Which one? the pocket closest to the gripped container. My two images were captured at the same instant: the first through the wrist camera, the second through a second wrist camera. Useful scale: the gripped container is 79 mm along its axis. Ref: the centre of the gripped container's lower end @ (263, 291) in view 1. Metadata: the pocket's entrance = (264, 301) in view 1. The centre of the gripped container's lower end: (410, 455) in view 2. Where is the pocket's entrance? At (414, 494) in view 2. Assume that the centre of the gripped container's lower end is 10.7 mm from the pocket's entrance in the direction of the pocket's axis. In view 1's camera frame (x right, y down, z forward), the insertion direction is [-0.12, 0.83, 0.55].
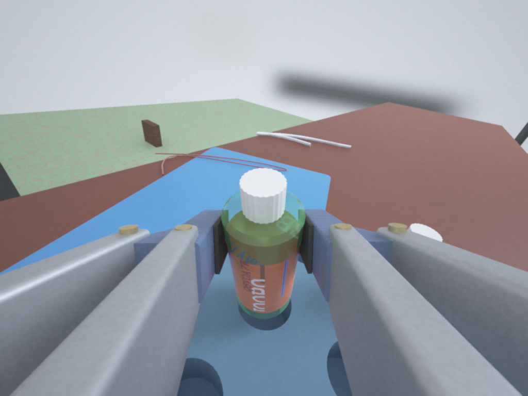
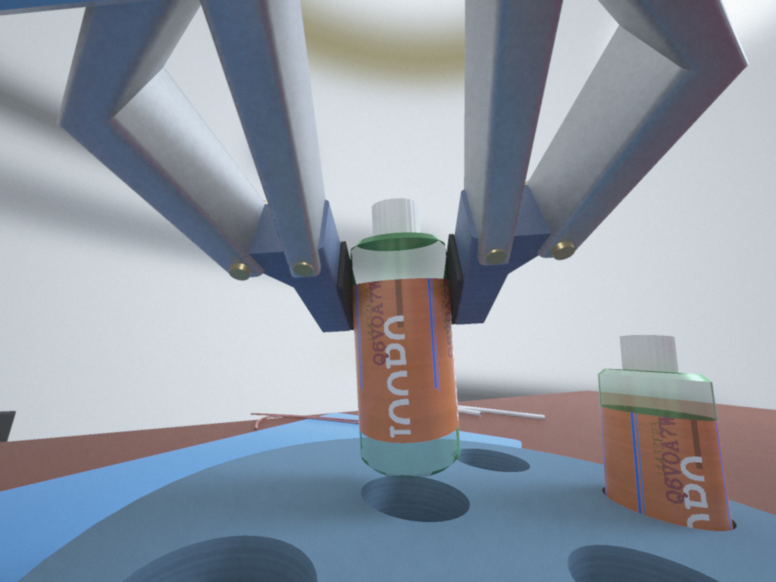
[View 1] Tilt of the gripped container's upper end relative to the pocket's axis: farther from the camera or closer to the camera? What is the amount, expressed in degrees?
10 degrees closer
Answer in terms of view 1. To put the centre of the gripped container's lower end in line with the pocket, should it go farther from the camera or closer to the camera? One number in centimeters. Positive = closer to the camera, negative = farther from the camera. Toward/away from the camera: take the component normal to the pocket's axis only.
-0.05
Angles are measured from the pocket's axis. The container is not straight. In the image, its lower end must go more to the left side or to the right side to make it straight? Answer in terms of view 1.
left
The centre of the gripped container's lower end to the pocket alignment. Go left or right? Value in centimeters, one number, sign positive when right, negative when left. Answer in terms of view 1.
0.18
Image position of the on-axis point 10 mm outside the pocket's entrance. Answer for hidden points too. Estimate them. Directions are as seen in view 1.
(266, 291)
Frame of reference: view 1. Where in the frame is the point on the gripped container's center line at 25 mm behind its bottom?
(263, 268)
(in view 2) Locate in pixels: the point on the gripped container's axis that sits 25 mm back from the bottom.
(405, 373)
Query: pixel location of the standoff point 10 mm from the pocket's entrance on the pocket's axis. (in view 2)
(416, 458)
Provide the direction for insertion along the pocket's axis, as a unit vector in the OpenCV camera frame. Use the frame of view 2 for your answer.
[-0.07, 0.98, -0.21]
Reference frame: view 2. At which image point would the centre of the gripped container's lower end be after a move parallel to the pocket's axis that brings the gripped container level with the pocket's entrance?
(408, 494)
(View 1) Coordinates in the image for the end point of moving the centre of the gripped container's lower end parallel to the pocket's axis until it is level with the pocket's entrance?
(261, 301)
